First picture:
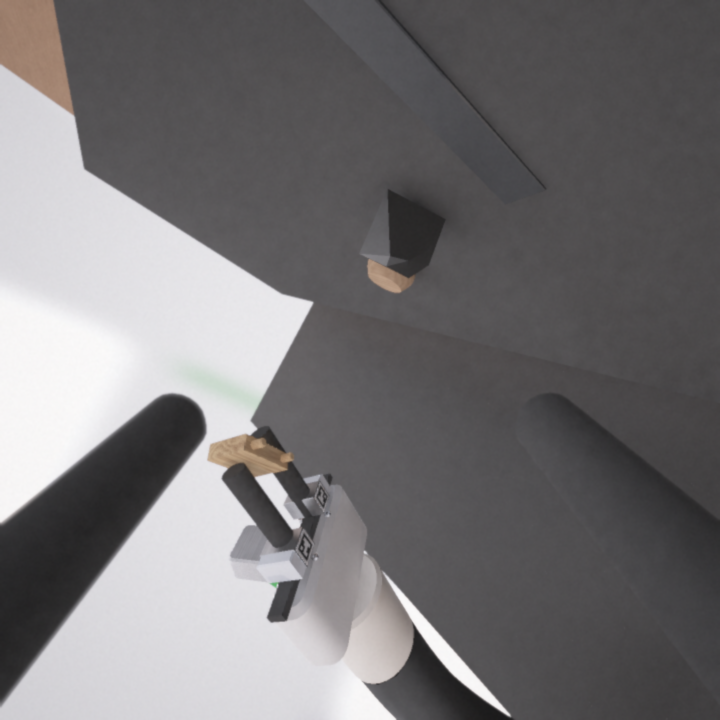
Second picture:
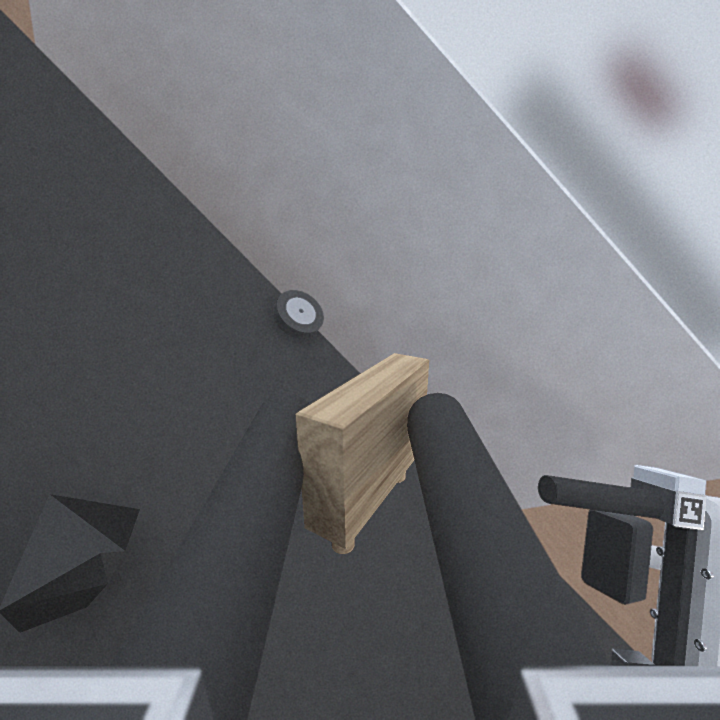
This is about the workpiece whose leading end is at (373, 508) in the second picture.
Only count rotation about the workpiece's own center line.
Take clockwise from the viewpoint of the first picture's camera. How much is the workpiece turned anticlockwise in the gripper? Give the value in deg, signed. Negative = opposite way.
+31.1
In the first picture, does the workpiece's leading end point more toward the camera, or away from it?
toward
